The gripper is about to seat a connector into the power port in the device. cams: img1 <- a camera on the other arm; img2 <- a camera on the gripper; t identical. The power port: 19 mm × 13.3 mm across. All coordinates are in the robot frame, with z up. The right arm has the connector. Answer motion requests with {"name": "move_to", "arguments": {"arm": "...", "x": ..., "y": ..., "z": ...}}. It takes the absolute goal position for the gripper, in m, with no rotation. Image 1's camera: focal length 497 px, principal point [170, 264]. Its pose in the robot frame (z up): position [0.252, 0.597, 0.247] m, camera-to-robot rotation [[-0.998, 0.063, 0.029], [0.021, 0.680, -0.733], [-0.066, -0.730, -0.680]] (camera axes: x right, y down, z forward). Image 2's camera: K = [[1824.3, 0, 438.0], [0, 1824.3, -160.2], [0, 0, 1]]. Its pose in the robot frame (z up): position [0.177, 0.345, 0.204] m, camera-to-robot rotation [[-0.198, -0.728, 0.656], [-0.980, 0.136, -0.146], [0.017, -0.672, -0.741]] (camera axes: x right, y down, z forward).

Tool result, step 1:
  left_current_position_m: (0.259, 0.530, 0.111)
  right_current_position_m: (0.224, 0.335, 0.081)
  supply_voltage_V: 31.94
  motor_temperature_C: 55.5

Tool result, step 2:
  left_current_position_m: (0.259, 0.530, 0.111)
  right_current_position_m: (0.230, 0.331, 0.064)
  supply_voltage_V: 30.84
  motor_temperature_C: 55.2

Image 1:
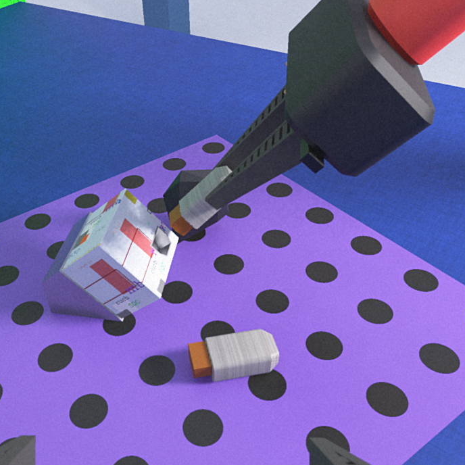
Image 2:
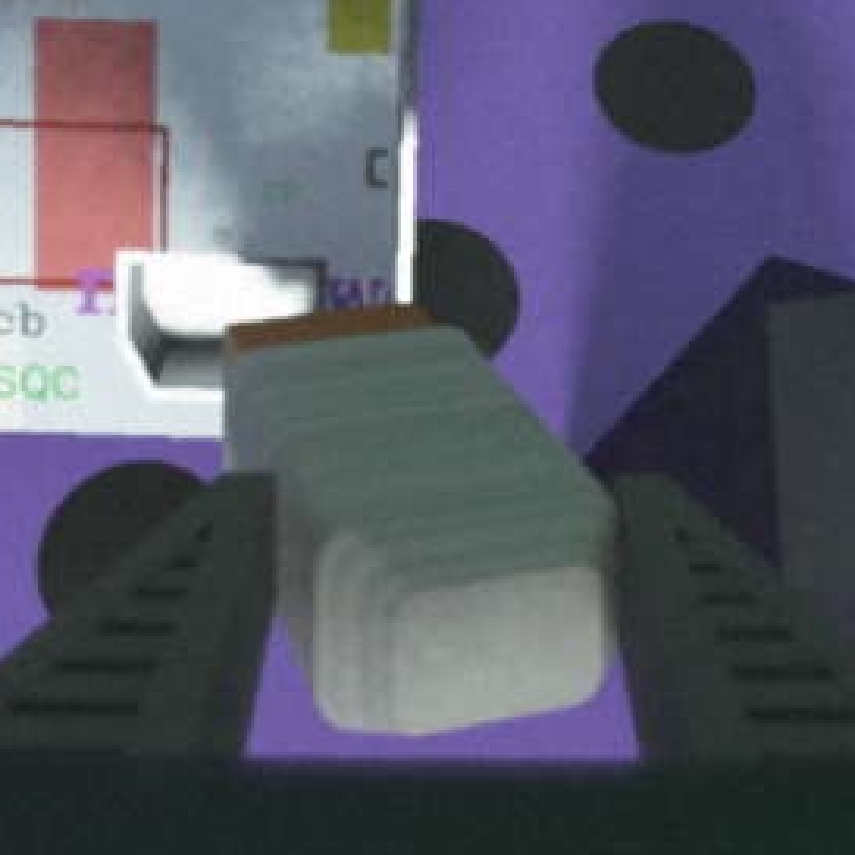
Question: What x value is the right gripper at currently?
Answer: 0.230

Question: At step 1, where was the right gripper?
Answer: (0.224, 0.335, 0.081)
